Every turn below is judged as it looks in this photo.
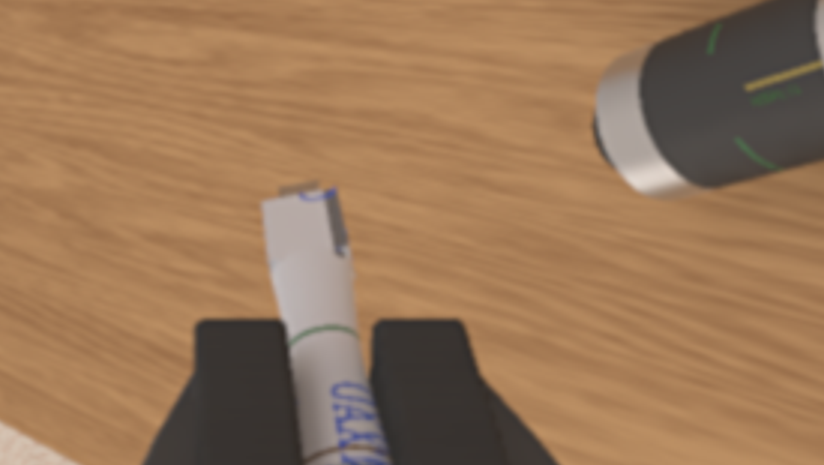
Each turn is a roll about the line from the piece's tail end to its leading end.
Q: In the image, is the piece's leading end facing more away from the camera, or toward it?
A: Away
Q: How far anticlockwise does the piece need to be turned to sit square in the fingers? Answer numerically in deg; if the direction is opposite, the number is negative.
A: -12
